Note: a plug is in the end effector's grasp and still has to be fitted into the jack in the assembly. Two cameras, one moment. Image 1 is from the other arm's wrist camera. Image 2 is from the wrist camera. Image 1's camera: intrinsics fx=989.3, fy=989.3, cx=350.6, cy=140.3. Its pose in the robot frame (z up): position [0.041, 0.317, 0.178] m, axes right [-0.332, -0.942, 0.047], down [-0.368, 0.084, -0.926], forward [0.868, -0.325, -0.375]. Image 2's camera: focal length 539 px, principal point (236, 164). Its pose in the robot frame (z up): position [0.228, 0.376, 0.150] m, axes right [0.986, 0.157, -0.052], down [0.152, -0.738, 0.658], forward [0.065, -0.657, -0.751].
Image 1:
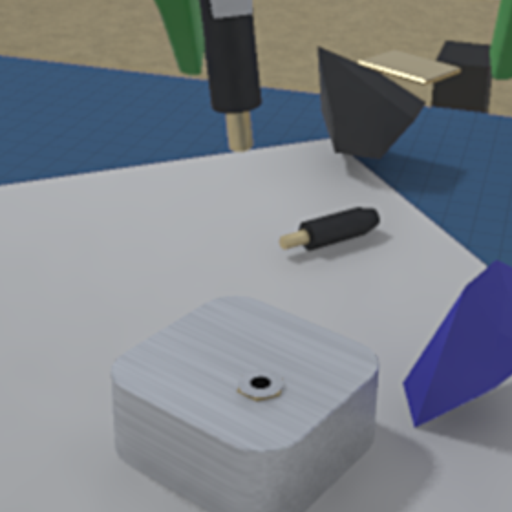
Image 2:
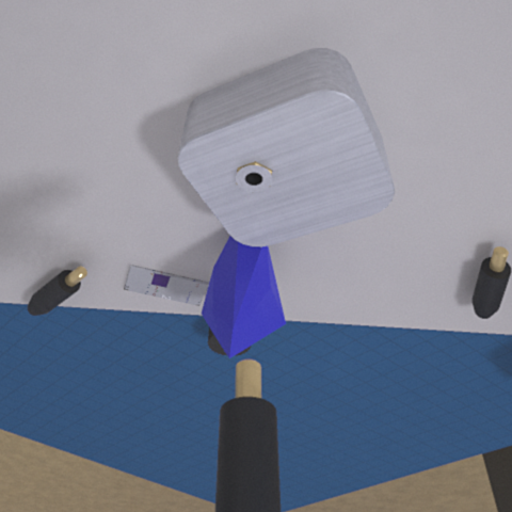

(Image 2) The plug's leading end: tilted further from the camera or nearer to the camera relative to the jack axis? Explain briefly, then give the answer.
Leading end at (248, 364)
20 mm back along its center line: (248, 458)
If it were straight, that would be at (244, 463)
The difference has a component of 4.3 px nearer to the camera
At about 2.07 px/mm, that's 4.3 / 2.07 = 2.1 mm
Its back end leans asin(2.1 / 20) = 6° that way, so its leading end points further from the camera
Answer: further

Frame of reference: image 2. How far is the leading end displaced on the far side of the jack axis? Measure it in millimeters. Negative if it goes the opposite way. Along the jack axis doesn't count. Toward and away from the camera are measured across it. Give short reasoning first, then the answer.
Image 2: leading end at (248, 364), jack at (254, 178)
Image 1: leading end at (241, 149), jack at (260, 382)
Let g be the gap along the axis, d the offset away from image 2's camera, and s the offset to the right in image 2
s ≈ 0.4 mm
In image 2 it looks 40.3 mm out along the axis: 0.68 g + 0.73 d = 40.3
In image 1 it looks -5.1 mm across the axis (right is positive): 0.92 d - 0.4 s = -5.1
Solving: g = 65.0 mm, d = -5.4 mm
Answer: -5.4

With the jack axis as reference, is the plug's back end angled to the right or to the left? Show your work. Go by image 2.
Leading end at (248, 364)
20 mm back along its center line: (248, 458)
If it were straight, that would be at (244, 463)
The difference has a component of 3.3 px to the right
At about 5.32 px/mm, that's 3.3 / 5.32 = 0.6 mm
Its back end leans asin(0.6 / 20) = 2° that way, so its leading end points to the left
Answer: right
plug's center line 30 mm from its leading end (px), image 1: (227, 22)
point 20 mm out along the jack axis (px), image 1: (261, 315)
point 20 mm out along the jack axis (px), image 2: (252, 226)
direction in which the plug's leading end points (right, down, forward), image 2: [0.02, -0.58, 0.82]
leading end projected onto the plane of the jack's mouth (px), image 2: (255, 166)
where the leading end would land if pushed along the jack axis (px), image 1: (240, 387)

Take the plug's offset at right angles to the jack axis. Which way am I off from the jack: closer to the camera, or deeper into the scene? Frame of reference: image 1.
Closer to the camera.

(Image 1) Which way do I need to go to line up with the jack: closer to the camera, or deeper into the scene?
Deeper into the scene.
